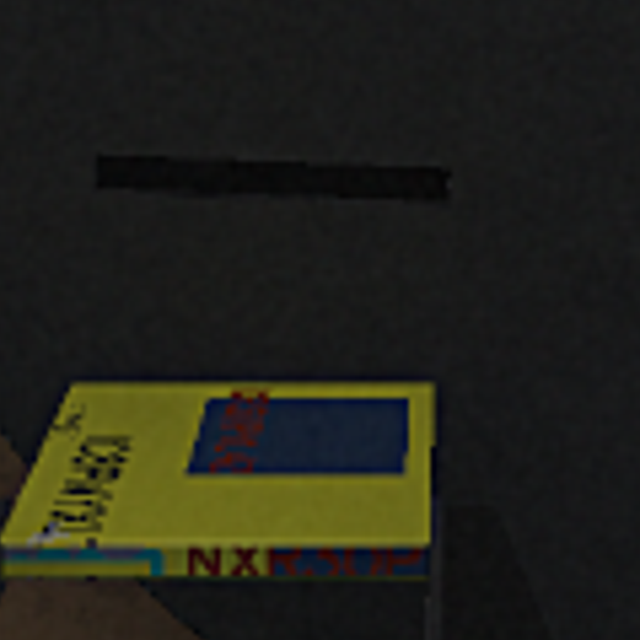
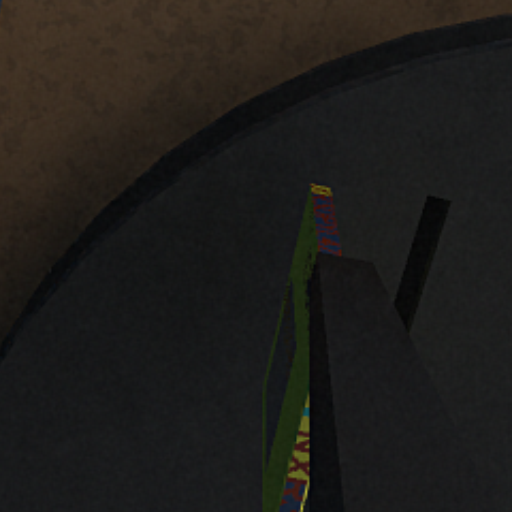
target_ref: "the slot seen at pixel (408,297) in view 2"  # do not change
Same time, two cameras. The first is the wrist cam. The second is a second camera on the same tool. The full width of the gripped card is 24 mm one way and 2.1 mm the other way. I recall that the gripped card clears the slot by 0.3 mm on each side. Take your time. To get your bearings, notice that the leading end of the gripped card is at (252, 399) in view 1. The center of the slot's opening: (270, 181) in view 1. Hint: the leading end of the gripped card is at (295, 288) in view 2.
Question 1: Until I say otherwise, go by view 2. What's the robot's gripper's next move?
Twist the gripped card 2 degrees clockwise, as seen from its back end. Move the gripped card 12.0 mm right and 5.9 mm to the far side. Then push it straight in.
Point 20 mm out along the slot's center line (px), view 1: (251, 247)
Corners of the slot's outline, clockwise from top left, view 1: (92, 154), (451, 168), (449, 208), (90, 194)
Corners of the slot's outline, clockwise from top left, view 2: (427, 194), (451, 200), (389, 394), (366, 389)
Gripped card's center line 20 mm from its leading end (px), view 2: (301, 377)
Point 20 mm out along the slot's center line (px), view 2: (432, 382)
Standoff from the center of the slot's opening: 5.8 mm
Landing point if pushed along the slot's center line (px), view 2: (294, 267)
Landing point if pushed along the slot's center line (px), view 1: (258, 376)
